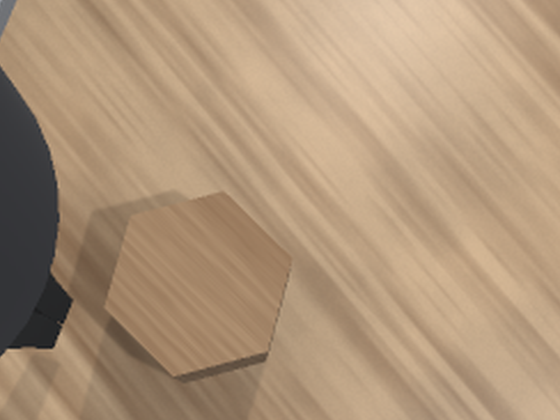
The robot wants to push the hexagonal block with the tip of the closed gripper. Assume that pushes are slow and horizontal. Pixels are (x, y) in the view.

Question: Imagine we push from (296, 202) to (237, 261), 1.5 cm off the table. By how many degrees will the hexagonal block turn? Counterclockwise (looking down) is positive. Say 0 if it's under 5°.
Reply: 0
